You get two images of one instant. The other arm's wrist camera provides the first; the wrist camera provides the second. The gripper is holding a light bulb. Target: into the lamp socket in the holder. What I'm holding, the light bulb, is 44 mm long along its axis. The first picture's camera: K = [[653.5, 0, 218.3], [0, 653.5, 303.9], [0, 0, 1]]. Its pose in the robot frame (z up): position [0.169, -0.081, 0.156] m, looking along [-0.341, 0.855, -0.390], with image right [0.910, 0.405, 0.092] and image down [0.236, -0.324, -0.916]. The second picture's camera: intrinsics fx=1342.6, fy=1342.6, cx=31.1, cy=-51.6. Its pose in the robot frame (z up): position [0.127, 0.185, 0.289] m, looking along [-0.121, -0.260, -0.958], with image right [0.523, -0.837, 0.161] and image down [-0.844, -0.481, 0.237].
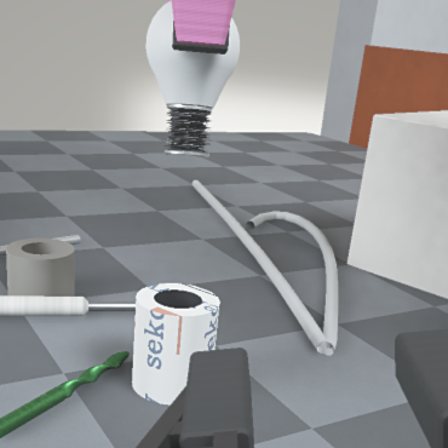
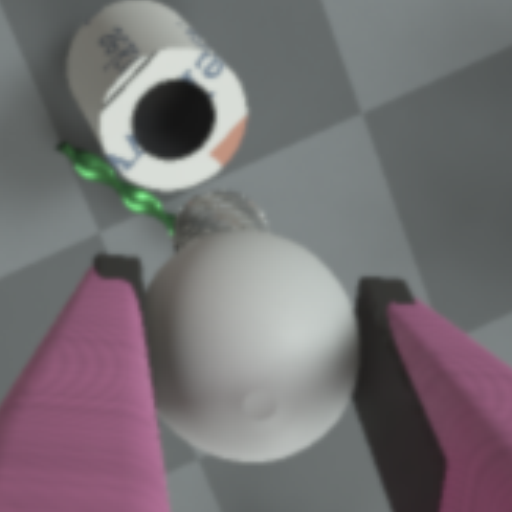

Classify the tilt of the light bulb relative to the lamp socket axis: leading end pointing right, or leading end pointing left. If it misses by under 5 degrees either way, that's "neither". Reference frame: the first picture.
neither

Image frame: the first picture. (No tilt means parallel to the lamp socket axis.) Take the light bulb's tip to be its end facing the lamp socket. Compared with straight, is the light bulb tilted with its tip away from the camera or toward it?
It's tilted with its tip toward the camera.

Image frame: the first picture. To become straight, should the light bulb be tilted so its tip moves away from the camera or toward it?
It should be tilted so its tip moves away from the camera.

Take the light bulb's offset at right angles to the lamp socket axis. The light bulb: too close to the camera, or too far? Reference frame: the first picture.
Too far

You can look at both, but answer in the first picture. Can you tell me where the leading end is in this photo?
x=186, y=155

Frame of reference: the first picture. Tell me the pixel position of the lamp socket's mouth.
x=178, y=298

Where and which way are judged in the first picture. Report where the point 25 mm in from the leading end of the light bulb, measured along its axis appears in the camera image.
x=192, y=66

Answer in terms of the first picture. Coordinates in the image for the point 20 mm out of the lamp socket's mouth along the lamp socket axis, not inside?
x=182, y=237

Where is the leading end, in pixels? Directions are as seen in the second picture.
x=219, y=232

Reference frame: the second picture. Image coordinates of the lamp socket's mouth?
x=173, y=119

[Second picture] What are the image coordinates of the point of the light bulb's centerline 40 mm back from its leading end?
x=256, y=387

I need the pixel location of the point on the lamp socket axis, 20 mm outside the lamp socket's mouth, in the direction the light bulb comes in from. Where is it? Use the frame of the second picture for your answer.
x=206, y=164

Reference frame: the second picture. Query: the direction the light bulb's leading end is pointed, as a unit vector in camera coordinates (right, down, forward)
[0.03, -0.23, 0.97]

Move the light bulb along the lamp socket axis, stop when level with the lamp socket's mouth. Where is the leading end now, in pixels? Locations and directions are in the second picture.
x=144, y=121

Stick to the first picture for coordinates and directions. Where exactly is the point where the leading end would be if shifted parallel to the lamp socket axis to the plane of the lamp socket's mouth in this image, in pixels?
x=176, y=292
